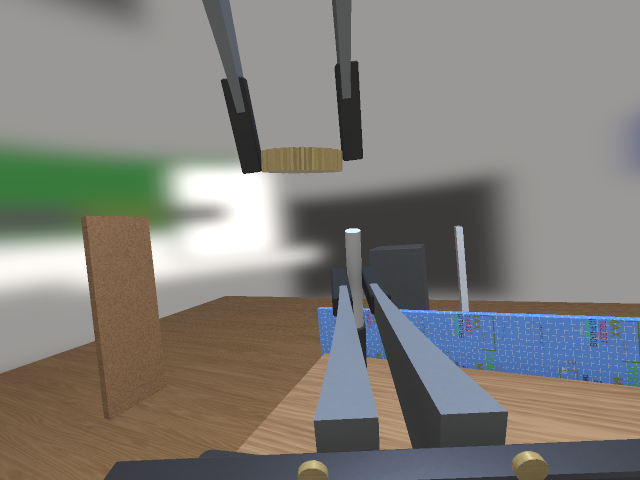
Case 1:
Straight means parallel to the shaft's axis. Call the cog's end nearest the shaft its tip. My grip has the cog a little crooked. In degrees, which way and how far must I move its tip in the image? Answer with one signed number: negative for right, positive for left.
-4°

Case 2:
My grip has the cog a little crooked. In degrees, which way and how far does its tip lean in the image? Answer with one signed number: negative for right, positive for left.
4°

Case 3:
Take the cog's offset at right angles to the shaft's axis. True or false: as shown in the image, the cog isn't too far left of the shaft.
False

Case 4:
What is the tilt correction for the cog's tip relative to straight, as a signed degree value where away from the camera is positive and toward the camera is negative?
+9°

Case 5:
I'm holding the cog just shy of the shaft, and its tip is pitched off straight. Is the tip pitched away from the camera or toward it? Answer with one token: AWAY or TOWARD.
TOWARD

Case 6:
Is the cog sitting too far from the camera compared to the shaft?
No
